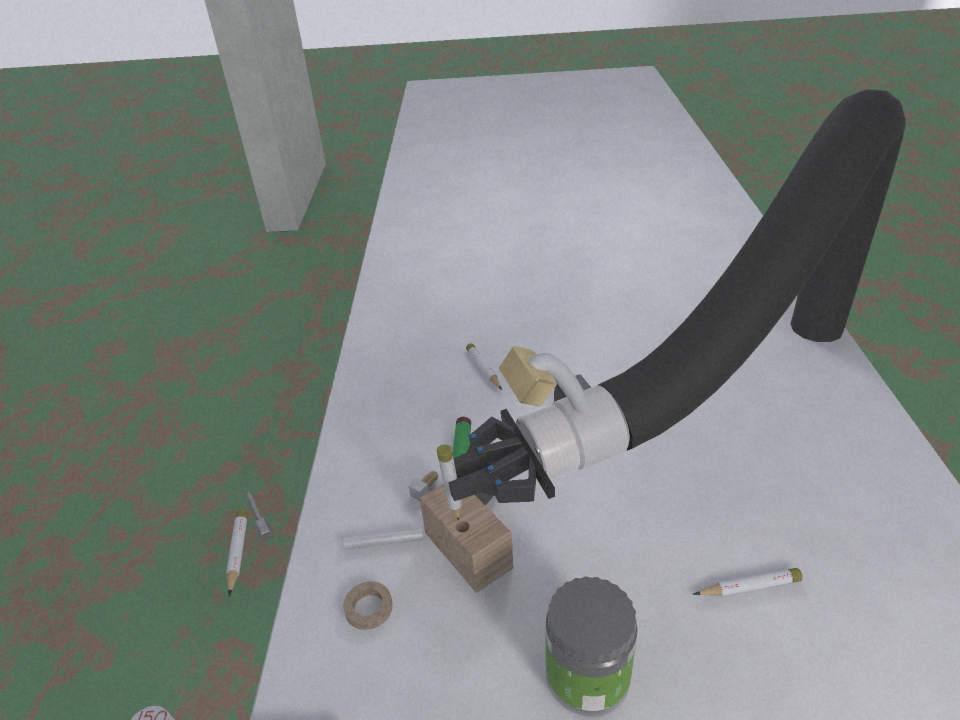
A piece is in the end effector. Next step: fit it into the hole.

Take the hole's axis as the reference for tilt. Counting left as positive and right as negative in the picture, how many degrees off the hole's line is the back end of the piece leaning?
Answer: 3°
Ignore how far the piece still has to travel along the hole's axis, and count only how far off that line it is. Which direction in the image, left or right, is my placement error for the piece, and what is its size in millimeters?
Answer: Left, 2.8 mm
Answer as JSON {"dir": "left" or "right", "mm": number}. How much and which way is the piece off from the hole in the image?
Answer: {"dir": "left", "mm": 2.8}
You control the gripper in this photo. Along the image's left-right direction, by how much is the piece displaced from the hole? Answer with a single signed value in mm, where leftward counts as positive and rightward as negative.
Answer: +2.8 mm
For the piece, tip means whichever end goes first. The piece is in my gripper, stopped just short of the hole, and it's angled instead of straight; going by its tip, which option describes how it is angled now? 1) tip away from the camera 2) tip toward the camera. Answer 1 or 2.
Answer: 1
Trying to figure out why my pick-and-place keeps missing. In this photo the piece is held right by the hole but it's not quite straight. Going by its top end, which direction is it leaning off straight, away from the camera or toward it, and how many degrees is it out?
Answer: Toward the camera, 6°
